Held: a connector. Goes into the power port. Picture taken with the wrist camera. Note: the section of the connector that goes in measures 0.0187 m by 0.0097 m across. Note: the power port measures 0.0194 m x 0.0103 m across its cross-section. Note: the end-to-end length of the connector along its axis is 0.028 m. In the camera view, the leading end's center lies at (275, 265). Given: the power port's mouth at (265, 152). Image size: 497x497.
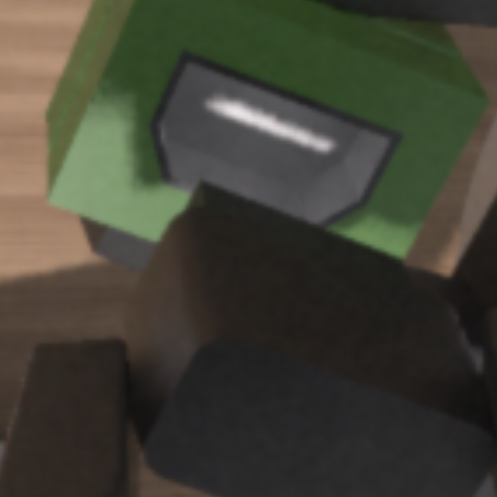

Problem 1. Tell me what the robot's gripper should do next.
Tilt the connector's rear end 2.1° towards the camera, pivoting on its leading end. Move the connector 1.6 mm right and 5.3 mm towards the camera. Then push it straight in.

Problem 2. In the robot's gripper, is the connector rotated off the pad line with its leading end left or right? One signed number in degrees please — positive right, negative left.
-3.2

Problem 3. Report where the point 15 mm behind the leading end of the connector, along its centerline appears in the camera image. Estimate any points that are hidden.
(298, 359)

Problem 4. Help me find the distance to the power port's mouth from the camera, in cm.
15.6 cm

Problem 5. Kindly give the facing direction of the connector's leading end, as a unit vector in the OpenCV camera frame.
[0.00, -0.53, 0.85]

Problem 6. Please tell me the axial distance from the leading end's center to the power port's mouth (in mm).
11.0

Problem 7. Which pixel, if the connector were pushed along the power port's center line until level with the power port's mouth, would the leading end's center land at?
(261, 209)

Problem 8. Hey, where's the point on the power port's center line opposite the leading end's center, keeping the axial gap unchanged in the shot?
(280, 205)

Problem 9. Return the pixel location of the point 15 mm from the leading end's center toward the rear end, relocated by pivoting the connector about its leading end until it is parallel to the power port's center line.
(298, 353)

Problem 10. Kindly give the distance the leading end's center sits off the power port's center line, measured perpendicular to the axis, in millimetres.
5.5
